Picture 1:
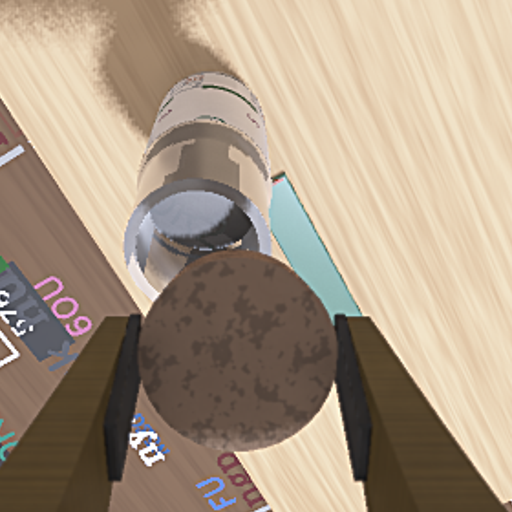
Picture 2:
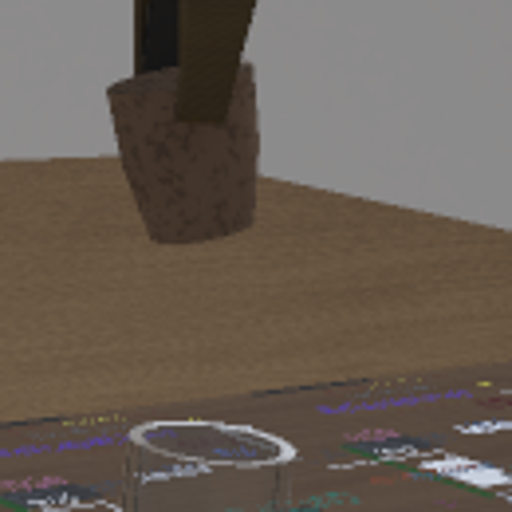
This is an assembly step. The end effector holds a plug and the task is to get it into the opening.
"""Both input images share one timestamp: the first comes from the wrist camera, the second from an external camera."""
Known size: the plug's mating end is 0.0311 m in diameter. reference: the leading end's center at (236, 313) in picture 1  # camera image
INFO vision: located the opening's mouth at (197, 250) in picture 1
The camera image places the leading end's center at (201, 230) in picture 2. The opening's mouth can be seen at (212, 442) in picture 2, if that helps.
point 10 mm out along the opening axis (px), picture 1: (196, 265)
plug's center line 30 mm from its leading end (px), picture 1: (237, 349)
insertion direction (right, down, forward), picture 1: [0.00, -0.48, 0.87]
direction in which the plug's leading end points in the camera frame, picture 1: [-0.01, -0.24, 0.97]
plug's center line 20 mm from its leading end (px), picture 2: (189, 145)
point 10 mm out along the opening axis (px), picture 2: (217, 400)
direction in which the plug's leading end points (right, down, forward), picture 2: [0.20, 0.94, 0.28]
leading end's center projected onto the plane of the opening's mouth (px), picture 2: (177, 430)
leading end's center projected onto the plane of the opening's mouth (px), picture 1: (236, 229)
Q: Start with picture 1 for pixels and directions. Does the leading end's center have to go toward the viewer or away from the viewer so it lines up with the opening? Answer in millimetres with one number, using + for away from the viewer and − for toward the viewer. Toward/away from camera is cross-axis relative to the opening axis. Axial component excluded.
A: 6.3
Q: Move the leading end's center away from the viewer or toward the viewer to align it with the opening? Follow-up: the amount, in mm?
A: away, 6.3 mm
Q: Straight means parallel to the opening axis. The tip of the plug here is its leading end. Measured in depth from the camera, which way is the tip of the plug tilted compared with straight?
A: Away from the camera
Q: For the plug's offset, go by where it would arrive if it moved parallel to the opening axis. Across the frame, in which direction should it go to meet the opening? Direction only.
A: left
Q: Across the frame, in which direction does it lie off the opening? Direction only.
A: right
